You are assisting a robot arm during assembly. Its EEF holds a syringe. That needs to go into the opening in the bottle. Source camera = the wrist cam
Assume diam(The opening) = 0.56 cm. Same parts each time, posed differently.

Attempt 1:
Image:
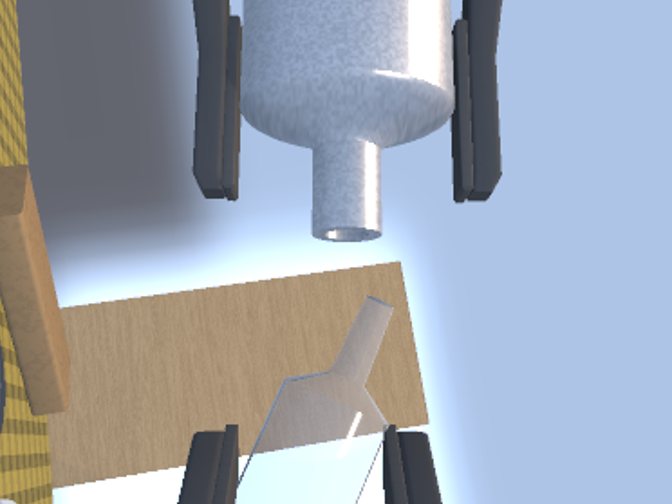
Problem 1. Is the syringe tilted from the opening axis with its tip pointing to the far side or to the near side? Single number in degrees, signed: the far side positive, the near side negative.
-2.1
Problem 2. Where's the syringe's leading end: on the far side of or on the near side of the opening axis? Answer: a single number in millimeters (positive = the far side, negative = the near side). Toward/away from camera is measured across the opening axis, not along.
+0.4
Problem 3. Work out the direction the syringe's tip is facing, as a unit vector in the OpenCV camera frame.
[0.41, -0.89, 0.23]

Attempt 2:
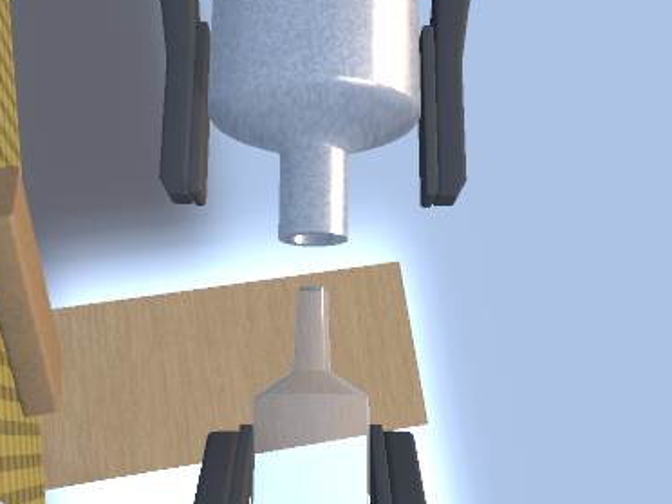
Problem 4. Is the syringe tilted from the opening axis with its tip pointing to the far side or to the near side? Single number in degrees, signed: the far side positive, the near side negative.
0.0
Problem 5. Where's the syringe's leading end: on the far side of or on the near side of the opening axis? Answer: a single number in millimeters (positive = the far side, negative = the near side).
0.0
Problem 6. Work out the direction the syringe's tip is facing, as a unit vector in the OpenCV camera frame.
[0.00, -0.96, 0.29]

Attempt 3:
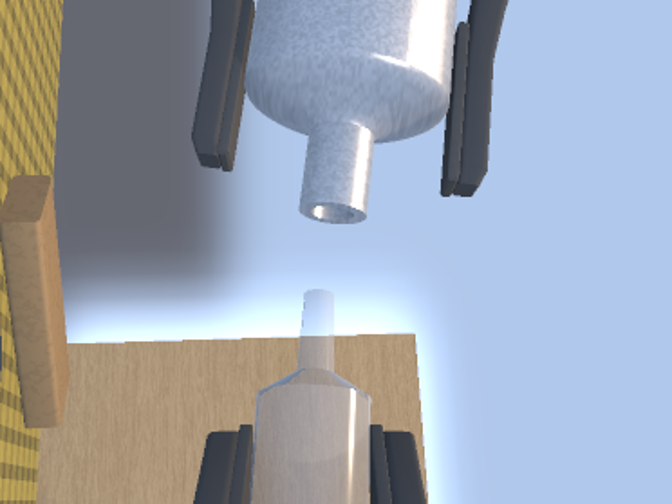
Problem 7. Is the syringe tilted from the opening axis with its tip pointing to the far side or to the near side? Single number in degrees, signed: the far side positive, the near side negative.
+4.9
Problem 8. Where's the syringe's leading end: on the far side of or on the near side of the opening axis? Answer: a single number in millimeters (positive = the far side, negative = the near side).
+2.0
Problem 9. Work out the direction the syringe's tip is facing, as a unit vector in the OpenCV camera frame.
[0.03, -0.90, 0.43]

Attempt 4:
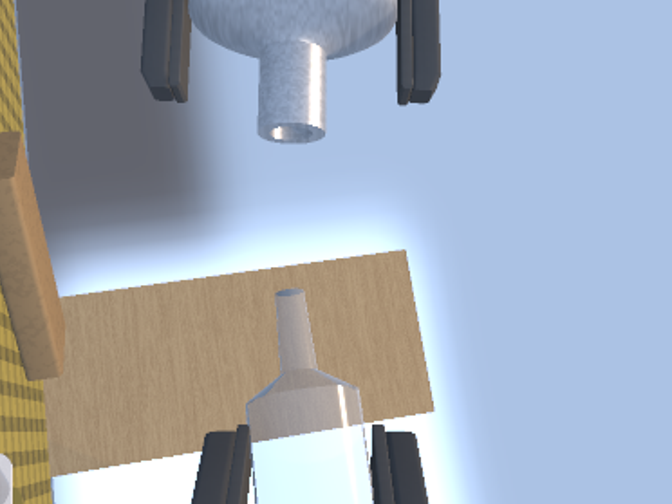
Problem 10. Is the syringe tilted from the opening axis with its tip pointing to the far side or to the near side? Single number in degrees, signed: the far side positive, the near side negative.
+5.7
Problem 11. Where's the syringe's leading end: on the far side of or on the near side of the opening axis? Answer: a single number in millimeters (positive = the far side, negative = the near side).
+2.8
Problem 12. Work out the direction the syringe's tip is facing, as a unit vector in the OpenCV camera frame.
[-0.14, -0.92, 0.36]

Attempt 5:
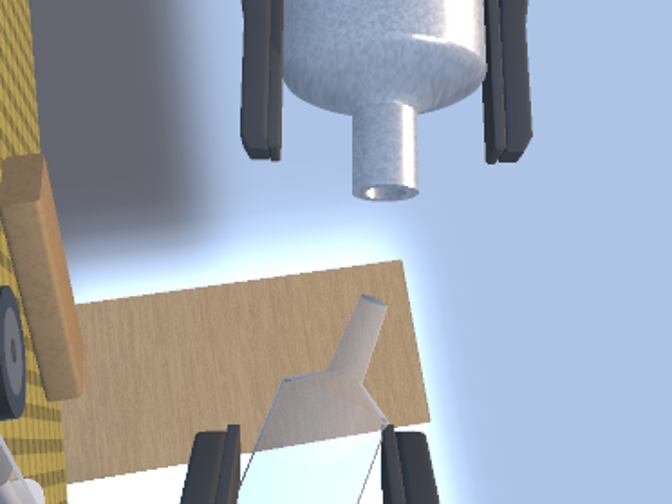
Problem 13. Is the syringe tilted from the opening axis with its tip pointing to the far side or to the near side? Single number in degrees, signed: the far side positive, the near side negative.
+2.8
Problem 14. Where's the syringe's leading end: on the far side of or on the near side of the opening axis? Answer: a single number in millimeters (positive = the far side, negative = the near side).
-2.9
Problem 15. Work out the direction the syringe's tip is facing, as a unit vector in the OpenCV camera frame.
[0.37, -0.88, 0.30]

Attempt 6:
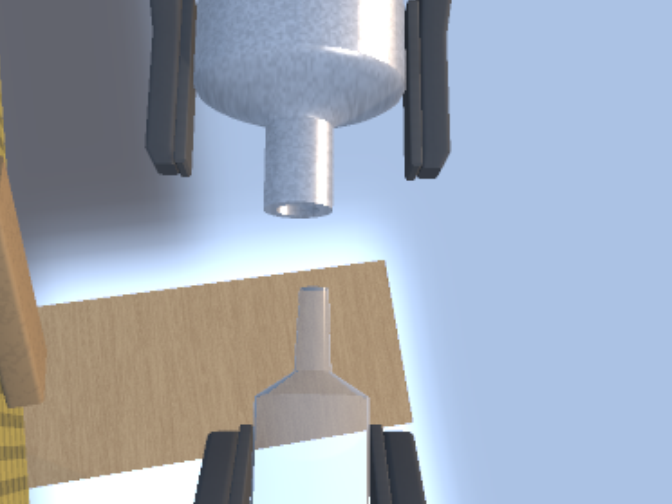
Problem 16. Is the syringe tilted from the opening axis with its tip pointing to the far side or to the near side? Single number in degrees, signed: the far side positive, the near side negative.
-0.2
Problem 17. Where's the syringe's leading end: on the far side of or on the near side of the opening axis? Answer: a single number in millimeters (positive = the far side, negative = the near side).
+0.2
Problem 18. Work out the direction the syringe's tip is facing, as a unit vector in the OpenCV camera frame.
[0.01, -0.96, 0.29]

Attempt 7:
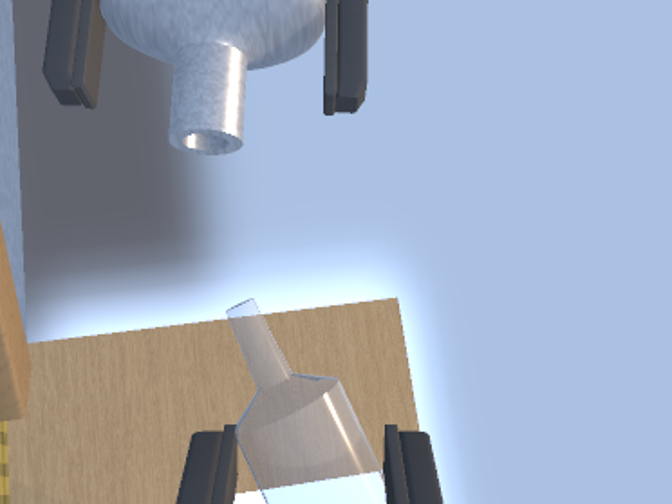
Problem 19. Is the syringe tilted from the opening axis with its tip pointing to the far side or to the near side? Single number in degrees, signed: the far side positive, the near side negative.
-13.9
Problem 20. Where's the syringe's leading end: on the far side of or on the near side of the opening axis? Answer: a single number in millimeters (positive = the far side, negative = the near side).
+5.0
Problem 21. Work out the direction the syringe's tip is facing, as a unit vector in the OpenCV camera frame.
[-0.43, -0.90, 0.02]

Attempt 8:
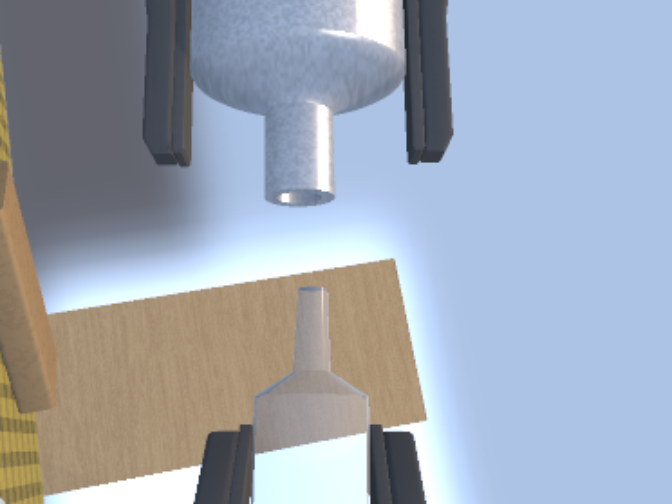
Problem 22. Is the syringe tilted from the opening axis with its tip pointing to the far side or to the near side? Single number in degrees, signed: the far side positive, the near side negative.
0.0
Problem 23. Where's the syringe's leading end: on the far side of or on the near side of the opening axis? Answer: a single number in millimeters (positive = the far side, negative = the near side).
+2.7
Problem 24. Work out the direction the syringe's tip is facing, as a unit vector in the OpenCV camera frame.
[0.00, -0.96, 0.29]
